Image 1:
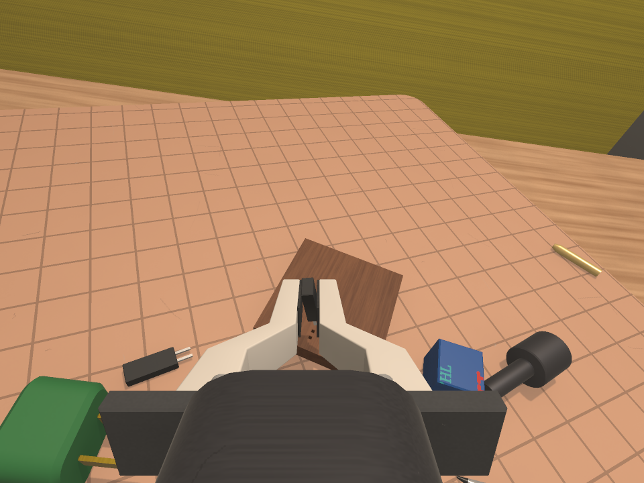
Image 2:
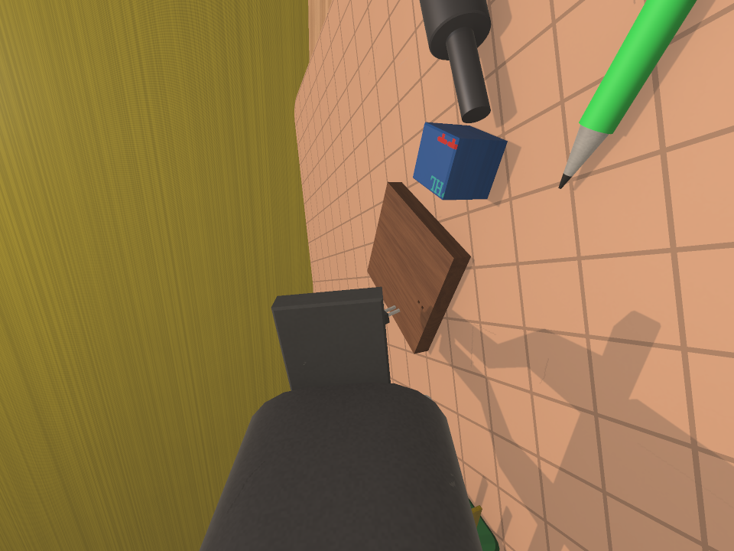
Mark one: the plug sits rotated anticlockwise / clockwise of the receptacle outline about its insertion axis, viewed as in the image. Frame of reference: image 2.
anticlockwise

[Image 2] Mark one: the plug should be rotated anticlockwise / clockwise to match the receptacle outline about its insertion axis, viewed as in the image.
clockwise

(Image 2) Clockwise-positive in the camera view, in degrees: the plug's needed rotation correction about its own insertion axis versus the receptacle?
20°

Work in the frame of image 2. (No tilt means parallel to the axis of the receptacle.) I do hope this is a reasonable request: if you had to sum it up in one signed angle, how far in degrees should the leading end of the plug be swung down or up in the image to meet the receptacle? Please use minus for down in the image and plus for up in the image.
-14°
